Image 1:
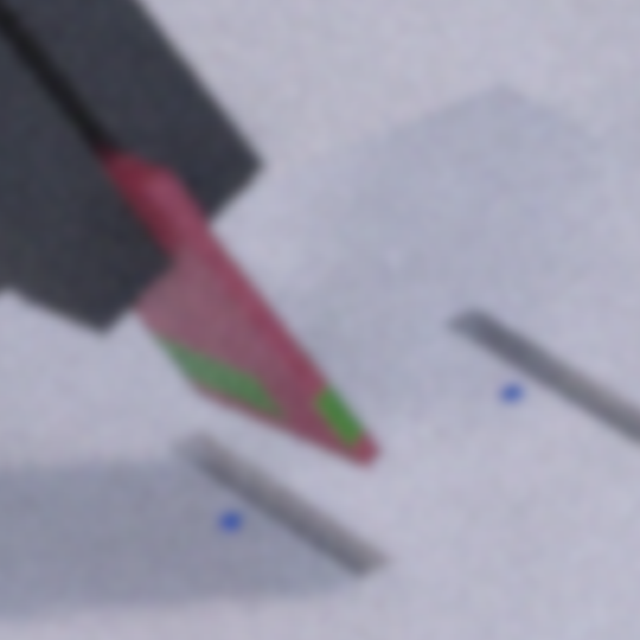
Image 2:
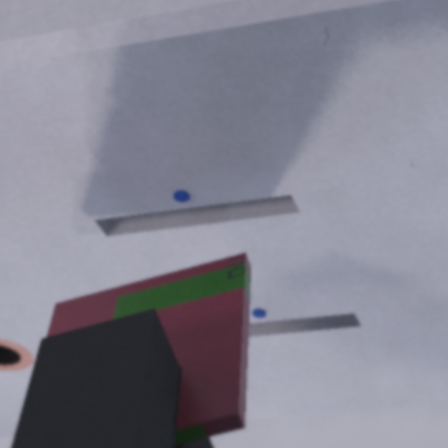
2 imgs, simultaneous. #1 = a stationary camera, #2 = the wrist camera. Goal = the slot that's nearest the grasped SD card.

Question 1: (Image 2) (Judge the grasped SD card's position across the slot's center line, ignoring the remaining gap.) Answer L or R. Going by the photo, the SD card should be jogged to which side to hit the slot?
R
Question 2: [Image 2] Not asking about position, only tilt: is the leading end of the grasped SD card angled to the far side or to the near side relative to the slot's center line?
far side
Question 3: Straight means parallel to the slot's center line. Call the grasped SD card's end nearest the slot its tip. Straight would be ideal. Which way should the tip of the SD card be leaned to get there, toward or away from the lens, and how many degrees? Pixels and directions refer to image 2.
Toward the lens, 29°
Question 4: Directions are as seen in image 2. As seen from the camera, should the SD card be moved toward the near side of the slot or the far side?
near
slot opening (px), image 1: (278, 502)
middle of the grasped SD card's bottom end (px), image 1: (290, 424)
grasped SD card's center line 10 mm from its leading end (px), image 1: (224, 340)
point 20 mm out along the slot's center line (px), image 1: (264, 290)
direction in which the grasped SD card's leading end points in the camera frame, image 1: [0.58, 0.68, 0.45]
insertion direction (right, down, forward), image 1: [0.12, 0.86, 0.50]
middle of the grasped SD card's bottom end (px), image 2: (152, 284)
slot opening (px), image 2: (195, 216)
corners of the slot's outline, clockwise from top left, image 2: (93, 220), (291, 194), (300, 212), (106, 236)
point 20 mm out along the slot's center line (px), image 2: (179, 361)
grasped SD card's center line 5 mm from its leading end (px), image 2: (149, 306)
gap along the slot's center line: 9.9 mm
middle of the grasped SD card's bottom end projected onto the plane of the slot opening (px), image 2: (161, 214)
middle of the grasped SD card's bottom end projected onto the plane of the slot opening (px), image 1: (297, 528)
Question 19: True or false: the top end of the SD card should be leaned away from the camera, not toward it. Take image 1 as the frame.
True
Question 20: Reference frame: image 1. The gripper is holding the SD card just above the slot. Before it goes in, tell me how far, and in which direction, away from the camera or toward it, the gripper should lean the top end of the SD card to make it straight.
6 degrees, away from the camera
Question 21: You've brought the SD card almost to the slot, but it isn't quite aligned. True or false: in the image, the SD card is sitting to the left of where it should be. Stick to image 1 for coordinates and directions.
False
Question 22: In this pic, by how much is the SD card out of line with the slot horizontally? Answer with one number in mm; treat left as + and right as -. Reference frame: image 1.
-1.4 mm
